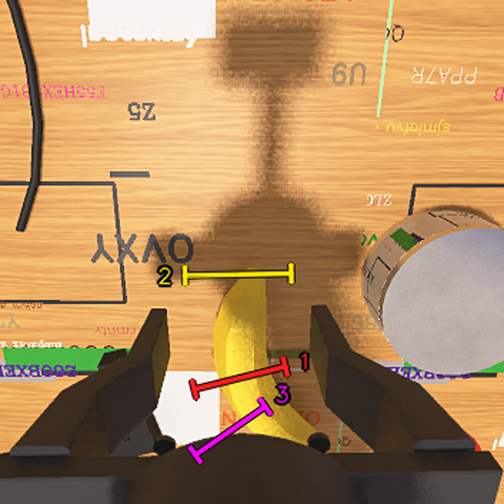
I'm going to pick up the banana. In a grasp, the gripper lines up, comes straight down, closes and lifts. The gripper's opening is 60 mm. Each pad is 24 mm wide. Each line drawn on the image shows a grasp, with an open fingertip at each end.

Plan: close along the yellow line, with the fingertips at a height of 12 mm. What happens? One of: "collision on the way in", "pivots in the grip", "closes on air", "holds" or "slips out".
slips out
